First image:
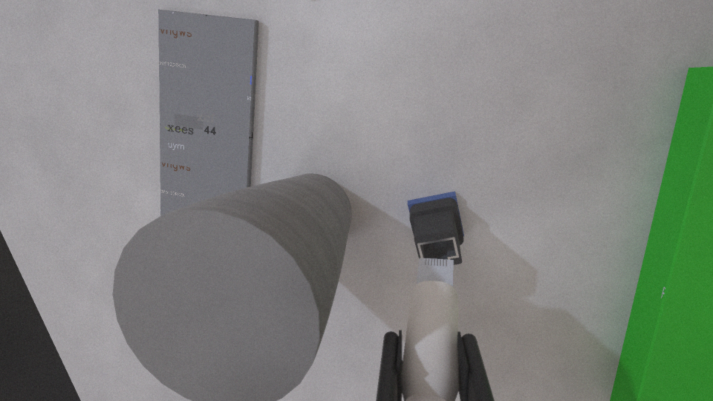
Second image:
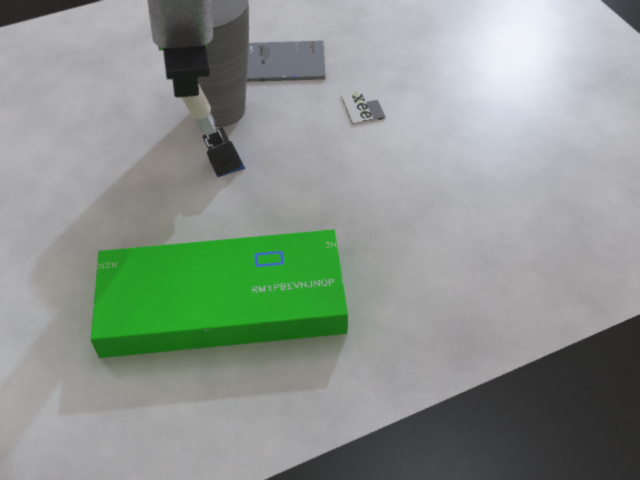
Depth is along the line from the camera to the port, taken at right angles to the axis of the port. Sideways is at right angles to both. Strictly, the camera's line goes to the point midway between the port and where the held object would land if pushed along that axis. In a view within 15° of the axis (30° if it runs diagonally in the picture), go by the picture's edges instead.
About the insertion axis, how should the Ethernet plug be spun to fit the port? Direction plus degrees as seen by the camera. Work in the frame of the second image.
CCW 12.4°

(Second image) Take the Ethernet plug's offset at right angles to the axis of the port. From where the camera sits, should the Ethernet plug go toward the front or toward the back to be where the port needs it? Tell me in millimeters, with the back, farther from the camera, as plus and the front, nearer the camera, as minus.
-1 mm

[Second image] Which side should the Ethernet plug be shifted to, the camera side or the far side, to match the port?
The camera side, 1 mm.

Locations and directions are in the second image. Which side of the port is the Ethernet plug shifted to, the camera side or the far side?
The far side, 1 mm.

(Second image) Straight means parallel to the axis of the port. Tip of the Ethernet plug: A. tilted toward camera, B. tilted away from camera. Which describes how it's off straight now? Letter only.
A

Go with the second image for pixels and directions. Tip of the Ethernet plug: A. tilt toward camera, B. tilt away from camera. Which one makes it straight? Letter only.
B

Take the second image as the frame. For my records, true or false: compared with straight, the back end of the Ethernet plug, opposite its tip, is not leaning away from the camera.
False

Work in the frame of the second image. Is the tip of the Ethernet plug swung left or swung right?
It's swung right.

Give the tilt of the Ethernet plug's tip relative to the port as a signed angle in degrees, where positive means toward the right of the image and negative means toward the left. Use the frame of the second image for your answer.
+3.7°
